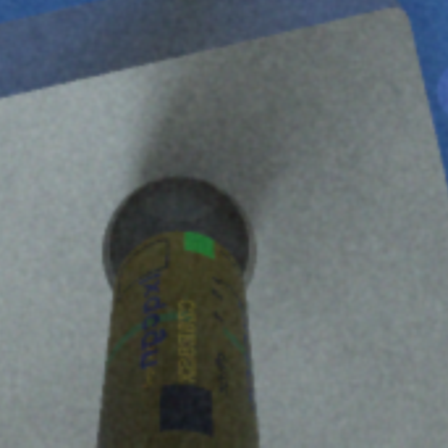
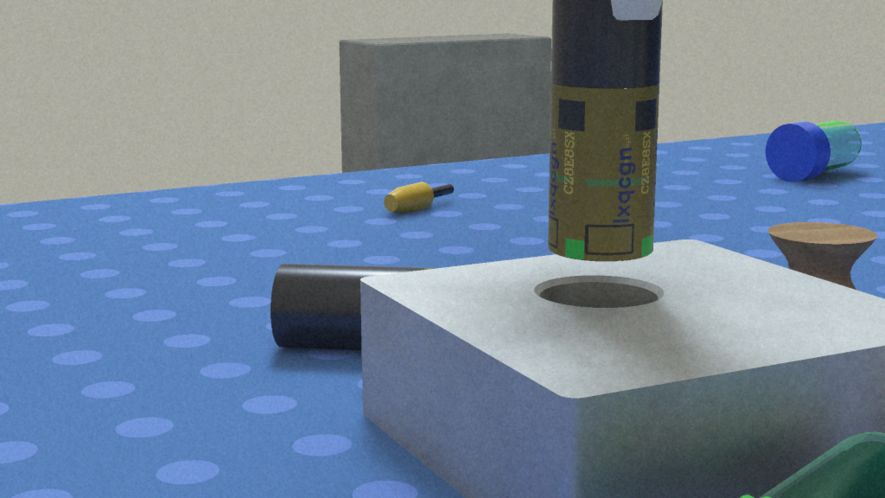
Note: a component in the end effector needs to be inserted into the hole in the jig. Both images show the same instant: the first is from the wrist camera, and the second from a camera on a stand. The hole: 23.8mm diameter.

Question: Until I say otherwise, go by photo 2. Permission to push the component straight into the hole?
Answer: Yes. It's lined up and straight, so slide it straight in.
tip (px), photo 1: [179, 294]
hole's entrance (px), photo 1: [179, 252]
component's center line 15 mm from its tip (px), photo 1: [178, 386]
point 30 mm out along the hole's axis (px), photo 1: [177, 431]
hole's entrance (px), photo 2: [598, 290]
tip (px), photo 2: [600, 249]
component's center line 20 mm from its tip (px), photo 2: [603, 151]
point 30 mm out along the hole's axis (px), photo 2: [602, 143]
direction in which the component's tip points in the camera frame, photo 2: [0.00, 0.97, 0.24]
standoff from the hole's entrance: 8.5 mm
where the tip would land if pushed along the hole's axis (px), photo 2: [599, 290]
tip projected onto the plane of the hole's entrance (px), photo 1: [180, 252]
